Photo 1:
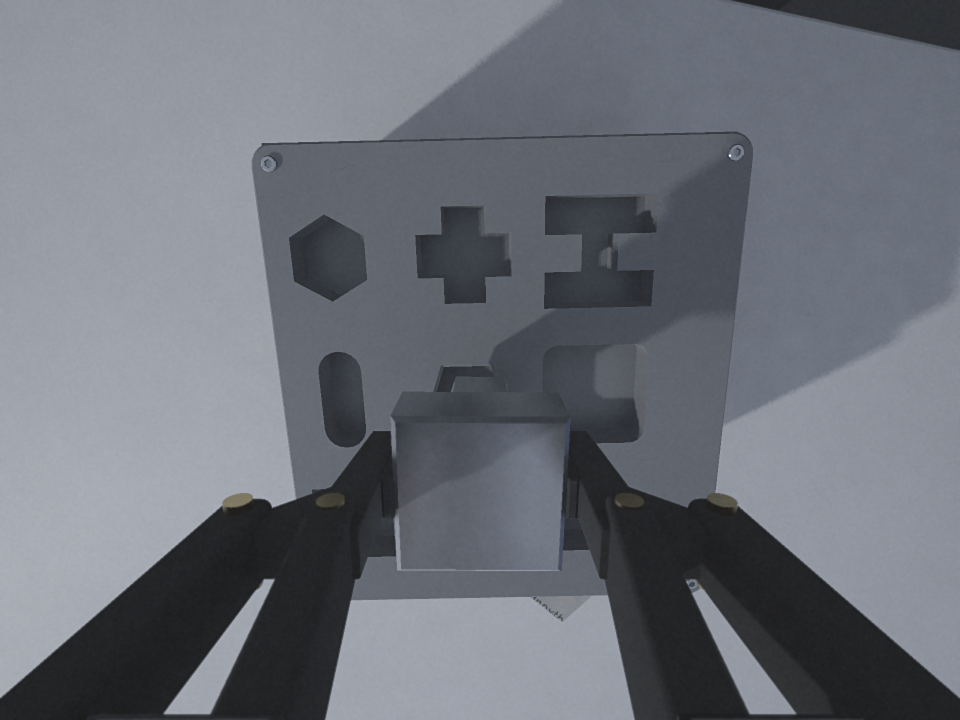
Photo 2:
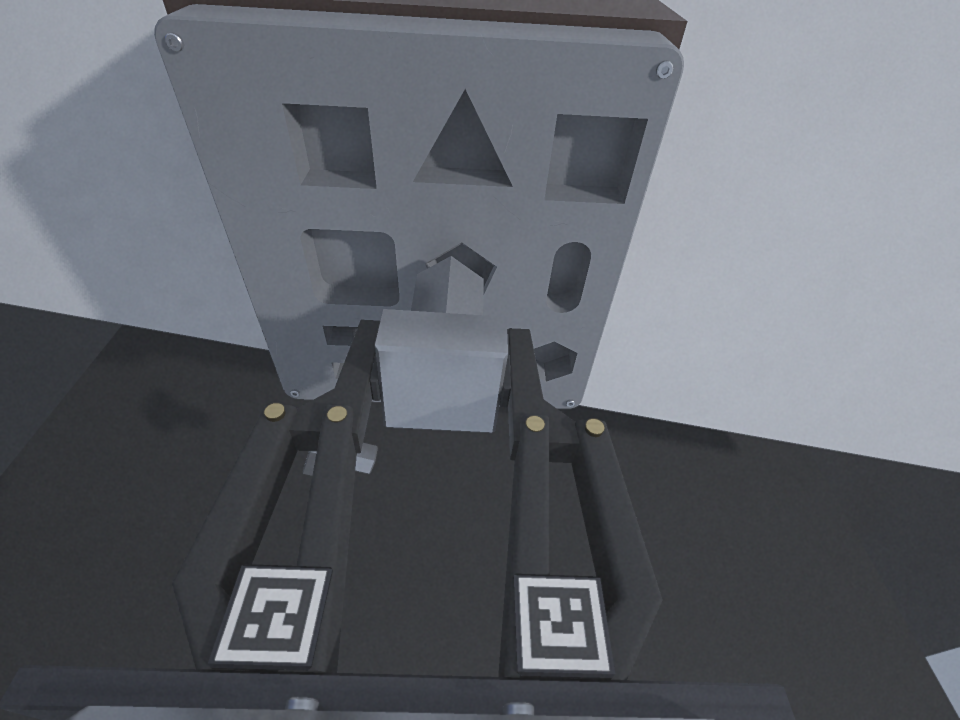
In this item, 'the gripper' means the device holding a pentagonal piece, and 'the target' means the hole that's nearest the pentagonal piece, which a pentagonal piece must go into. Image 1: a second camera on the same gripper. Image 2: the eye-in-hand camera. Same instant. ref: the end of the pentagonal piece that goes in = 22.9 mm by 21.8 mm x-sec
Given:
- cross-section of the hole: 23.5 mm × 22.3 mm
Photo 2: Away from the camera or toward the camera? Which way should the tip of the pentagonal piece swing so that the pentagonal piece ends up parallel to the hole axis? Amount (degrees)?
0.0°
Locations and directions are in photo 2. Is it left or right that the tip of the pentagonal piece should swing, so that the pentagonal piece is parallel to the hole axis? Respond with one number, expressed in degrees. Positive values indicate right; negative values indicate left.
0.0
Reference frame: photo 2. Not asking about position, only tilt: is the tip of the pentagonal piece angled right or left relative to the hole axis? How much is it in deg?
0.0°
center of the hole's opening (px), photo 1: (468, 398)
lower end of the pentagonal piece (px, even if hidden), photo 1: (479, 407)
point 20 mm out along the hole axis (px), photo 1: (466, 422)
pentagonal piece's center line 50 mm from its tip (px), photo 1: (480, 494)
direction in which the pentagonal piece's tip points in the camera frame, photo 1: [0.00, -0.25, 0.97]
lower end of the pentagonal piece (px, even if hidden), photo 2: (450, 283)
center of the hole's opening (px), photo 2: (460, 275)
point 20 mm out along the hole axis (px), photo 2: (458, 310)
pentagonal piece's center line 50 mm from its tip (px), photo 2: (440, 389)
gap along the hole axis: 6 mm
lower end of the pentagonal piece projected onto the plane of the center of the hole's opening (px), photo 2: (451, 272)
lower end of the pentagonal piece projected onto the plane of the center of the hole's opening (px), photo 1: (479, 400)
